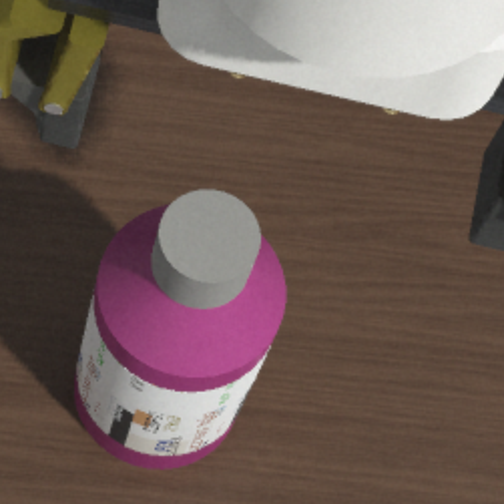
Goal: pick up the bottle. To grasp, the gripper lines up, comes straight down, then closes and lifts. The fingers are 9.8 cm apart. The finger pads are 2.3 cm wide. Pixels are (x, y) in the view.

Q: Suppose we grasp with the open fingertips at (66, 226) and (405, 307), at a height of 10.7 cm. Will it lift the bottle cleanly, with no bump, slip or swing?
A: Yes.
